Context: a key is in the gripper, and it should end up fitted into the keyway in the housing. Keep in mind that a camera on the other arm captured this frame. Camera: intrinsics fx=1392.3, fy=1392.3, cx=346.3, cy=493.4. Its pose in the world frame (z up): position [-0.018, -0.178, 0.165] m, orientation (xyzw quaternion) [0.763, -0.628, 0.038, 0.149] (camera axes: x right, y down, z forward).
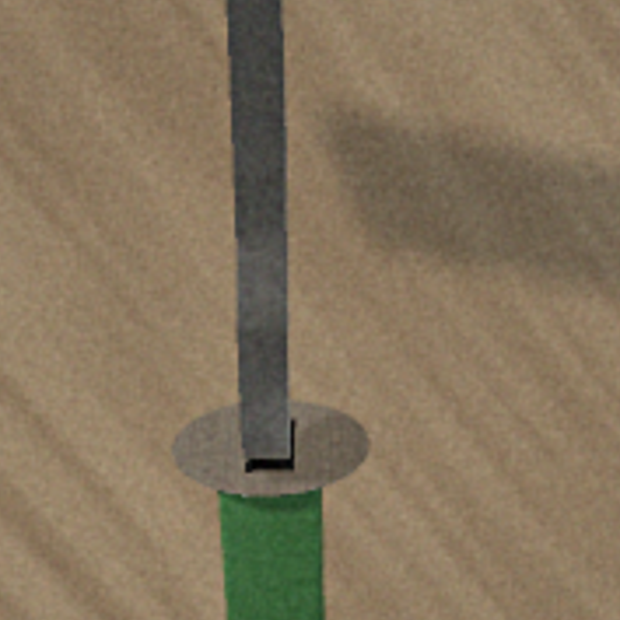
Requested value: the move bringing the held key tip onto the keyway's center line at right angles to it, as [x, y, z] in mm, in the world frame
[2.0, -0.7, -4.7]
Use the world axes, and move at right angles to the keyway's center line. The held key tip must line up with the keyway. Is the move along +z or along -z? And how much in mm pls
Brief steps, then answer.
Move right ≈ 0.2 mm, along [0.25, -0.95, 0.19]
Move to the far side ≈ 5.1 mm, along [0.37, -0.08, -0.92]
z: 0.2 × 0.19 + 5.1 × -0.92 = -4.7 mm
Final answer: -z, 4.7 mm
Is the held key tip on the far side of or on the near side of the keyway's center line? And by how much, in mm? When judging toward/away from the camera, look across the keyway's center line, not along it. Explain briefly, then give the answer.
Tip at (267, 450), keyway at (271, 445)
Gap along the axis ≈ 2.5 mm
Pushed straight in, it lands at (269, 485)
Its miss has a component of 40.5 px to the near side
Scale that way ≈ 7.87 px/mm
Offset = 40.5 / 7.87 = 5.1 mm
Final answer: near side, 5.1 mm
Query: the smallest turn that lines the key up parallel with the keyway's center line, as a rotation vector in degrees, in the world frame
[0, 0, 1]
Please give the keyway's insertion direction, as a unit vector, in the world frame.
[-0.89, -0.30, -0.33]
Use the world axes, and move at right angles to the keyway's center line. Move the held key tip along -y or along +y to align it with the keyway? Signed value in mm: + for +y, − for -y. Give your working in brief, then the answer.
Move right ≈ 0.2 mm, along [0.25, -0.95, 0.19]
Move to the far side ≈ 5.1 mm, along [0.37, -0.08, -0.92]
y: 0.2 × -0.95 + 5.1 × -0.08 = -0.6 mm
Final answer: -0.6
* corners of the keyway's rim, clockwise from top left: (250, 420), (295, 419), (293, 472), (245, 472)
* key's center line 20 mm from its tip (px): (259, 119)
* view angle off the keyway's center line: 61 degrees
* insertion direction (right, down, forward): [0.01, 0.86, 0.51]
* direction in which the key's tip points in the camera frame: [-0.01, 0.86, 0.51]
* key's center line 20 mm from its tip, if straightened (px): (252, 120)
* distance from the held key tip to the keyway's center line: 5.1 mm
